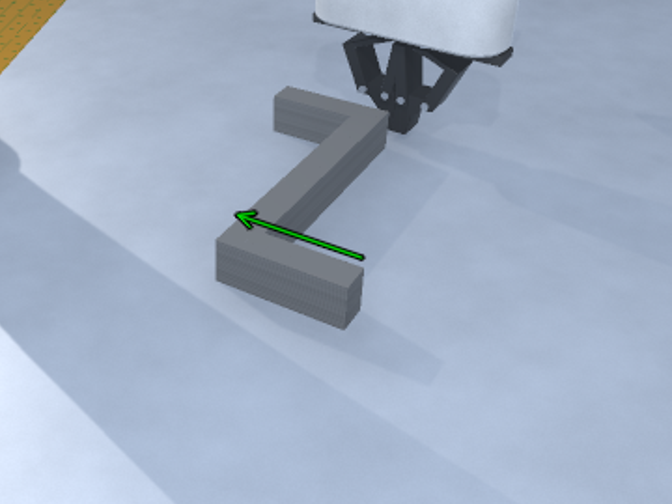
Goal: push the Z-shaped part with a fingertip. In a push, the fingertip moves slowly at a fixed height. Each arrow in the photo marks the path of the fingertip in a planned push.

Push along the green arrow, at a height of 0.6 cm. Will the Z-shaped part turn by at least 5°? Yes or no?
Yes

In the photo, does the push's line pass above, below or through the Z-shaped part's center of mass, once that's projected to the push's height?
Below it

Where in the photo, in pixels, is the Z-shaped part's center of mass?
(311, 187)

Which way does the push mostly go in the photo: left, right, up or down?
left
